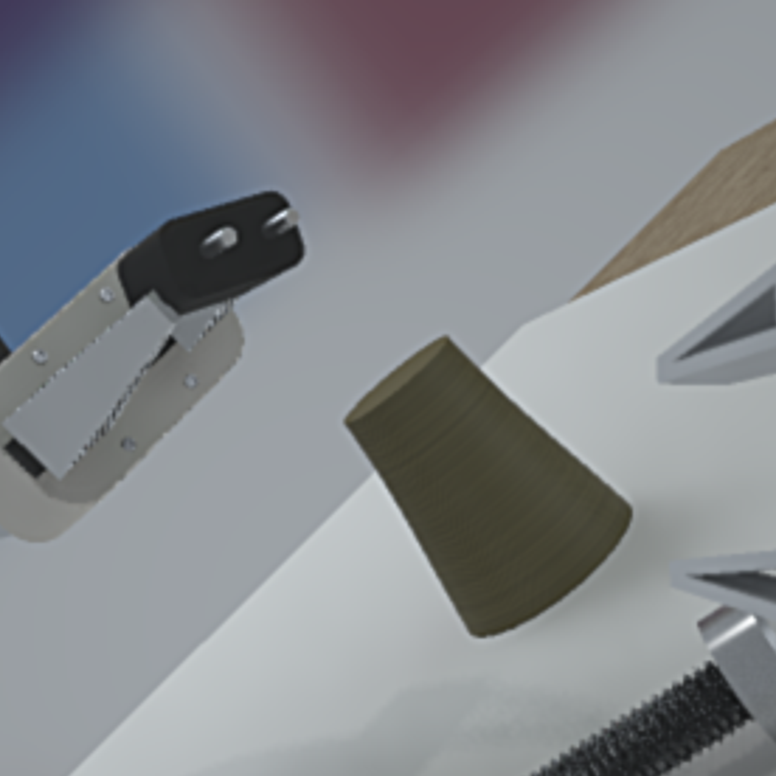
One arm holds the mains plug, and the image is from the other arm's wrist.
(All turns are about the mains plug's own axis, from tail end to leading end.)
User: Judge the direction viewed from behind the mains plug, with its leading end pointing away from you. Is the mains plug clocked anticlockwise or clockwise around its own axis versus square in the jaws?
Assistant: Anticlockwise

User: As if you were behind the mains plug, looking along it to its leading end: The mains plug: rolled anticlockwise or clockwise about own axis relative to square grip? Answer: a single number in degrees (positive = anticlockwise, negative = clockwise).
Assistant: 22

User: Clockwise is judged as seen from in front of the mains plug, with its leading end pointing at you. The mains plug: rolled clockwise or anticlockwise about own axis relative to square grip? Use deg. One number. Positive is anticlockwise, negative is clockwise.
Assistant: -22

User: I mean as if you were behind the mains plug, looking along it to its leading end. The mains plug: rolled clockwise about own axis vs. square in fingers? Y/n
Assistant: No
